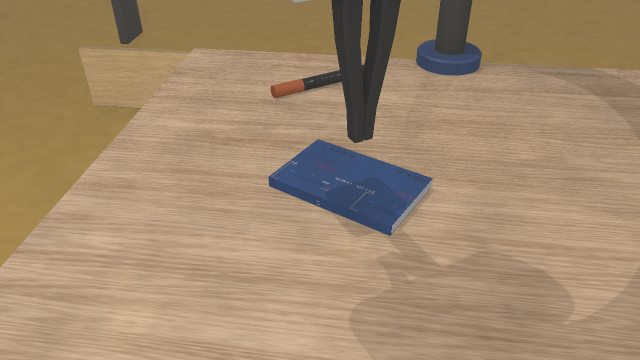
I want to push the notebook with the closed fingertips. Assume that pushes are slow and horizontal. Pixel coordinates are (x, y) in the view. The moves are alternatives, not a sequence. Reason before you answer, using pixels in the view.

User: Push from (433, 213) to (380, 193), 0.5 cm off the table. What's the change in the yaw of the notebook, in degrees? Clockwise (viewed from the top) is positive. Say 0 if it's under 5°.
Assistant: Center of mass: (350, 182)
Looking along the push, its line passes 0.1 cm right of the center of mass.
That leaves almost no lever to turn it.
Answer: 0

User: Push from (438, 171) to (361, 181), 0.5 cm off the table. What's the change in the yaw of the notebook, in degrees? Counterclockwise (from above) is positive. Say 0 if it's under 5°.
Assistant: Center of mass: (350, 182)
The line of the push goes through the center of mass.
The fingertip meets that side 44° from head-on, so it slides along it, and the force ends up left of the center of mass.
That turns it clockwise.
Answer: -17

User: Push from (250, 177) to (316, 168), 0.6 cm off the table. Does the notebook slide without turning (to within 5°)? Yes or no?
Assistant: Center of mass: (350, 182)
Looking along the push, its line passes 3.1 cm left of the center of mass.
Pushing on the left turns it clockwise.
Answer: No

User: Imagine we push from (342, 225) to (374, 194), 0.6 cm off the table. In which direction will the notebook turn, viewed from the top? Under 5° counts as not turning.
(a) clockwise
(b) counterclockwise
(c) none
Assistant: Center of mass: (350, 182)
Looking along the push, its line passes 2.9 cm right of the center of mass.
Pushing on the right turns it counterclockwise.
Answer: b

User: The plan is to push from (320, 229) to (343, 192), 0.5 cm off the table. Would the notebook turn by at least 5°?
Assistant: Center of mass: (350, 182)
The line of the push goes through the center of mass.
That leaves almost no lever to turn it.
Answer: No

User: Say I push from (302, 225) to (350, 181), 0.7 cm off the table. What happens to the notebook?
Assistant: Center of mass: (350, 182)
The line of the push goes through the center of mass.
That leaves almost no lever to turn it.
Answer: It slides along with almost no turn.
